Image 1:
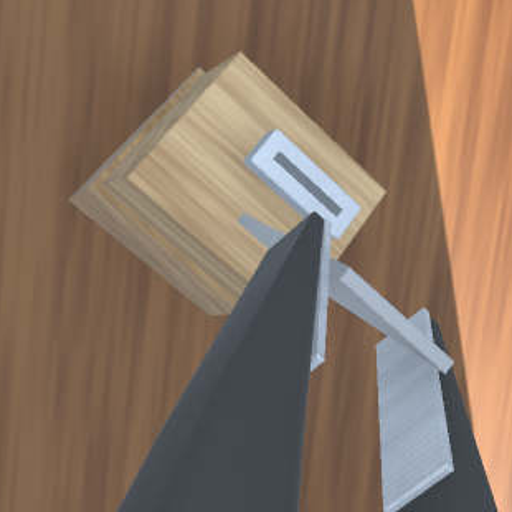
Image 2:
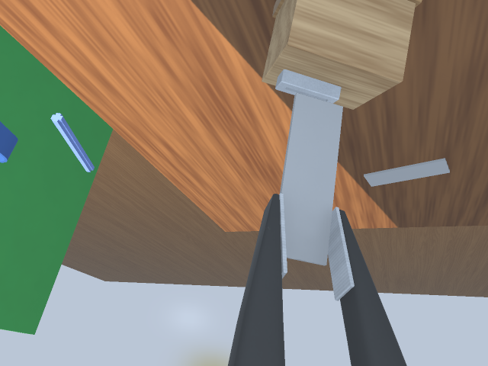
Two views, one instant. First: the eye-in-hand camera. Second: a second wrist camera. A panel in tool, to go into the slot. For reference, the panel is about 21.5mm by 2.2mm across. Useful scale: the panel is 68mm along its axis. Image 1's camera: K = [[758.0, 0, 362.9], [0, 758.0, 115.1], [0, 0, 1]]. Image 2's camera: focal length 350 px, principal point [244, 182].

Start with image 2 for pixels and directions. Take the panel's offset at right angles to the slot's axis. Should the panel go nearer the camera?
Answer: No

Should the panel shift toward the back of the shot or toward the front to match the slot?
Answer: Toward the back

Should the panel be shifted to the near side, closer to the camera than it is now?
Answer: No

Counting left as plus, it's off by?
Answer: -6.0 mm

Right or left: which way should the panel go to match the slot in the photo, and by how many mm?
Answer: Left, 6.0 mm

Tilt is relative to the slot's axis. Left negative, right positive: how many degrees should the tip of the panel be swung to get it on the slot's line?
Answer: 3°

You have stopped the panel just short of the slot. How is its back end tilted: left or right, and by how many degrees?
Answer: Right, 3°

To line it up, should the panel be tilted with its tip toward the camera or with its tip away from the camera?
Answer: Tilt it 9° with its tip toward the camera.

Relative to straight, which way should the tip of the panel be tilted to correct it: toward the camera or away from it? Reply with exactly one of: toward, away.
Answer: toward

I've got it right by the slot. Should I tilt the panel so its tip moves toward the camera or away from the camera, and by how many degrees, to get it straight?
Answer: Tip toward the camera, 9°
